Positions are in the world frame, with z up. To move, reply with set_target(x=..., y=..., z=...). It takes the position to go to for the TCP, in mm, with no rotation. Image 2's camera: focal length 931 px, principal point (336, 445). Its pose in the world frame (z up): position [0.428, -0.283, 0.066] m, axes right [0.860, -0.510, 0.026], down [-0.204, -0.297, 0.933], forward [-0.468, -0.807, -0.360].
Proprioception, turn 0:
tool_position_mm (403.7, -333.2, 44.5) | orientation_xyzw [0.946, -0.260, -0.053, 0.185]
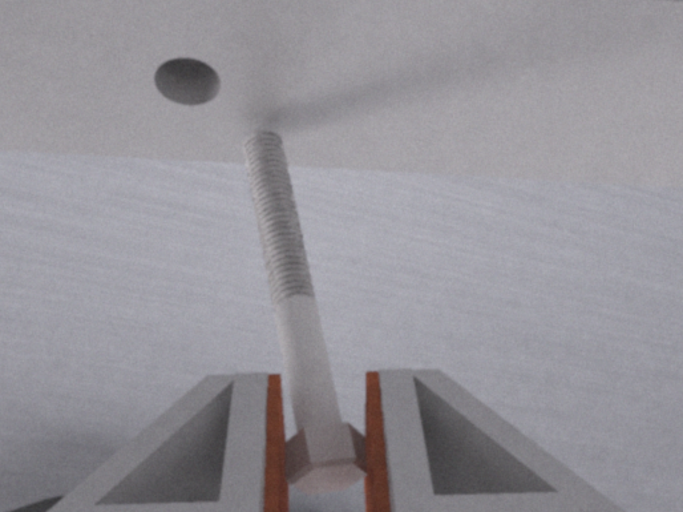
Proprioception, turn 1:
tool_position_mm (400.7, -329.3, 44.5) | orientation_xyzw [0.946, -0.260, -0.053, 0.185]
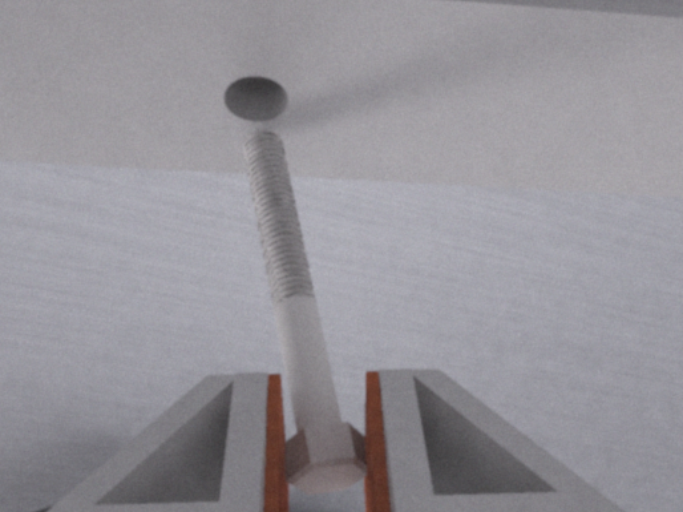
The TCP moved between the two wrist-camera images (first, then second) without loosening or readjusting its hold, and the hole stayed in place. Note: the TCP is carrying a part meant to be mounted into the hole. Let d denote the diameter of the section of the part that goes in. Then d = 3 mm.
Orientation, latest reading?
[0.946, -0.260, -0.053, 0.185]

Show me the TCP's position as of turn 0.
(403.7, -333.2, 44.5)

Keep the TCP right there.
set_target(x=400.7, y=-329.3, z=44.5)
